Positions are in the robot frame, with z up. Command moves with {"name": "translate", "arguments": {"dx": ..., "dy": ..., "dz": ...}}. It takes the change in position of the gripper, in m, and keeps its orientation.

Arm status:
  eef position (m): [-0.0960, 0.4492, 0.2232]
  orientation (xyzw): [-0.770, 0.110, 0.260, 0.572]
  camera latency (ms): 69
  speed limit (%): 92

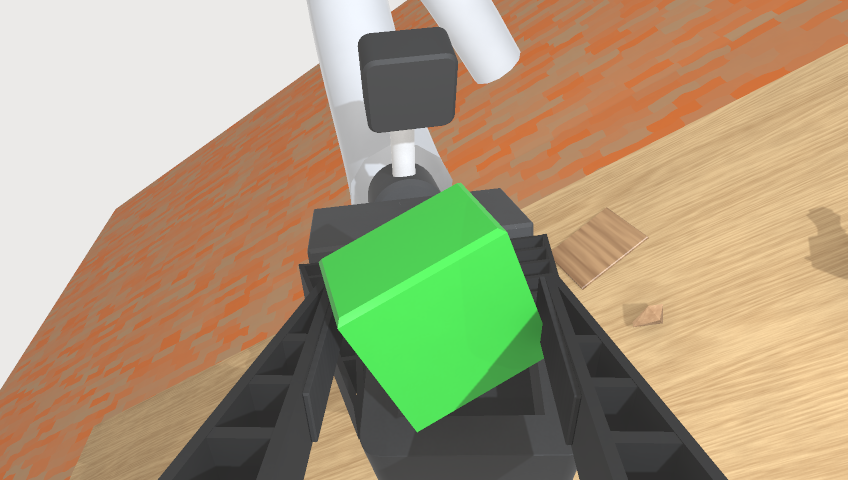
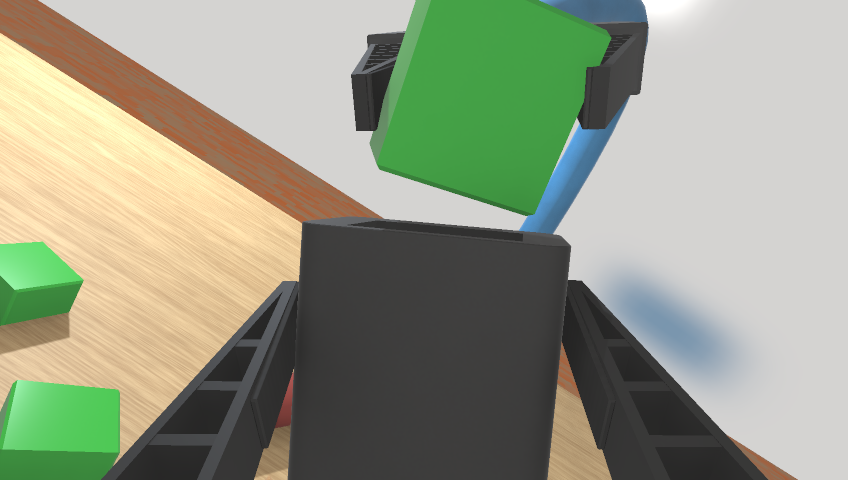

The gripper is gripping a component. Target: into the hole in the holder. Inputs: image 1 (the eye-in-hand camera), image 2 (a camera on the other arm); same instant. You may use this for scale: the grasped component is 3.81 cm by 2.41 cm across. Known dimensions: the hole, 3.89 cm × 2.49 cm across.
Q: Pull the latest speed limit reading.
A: 92%
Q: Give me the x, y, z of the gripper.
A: [-0.0960, 0.4492, 0.2232]
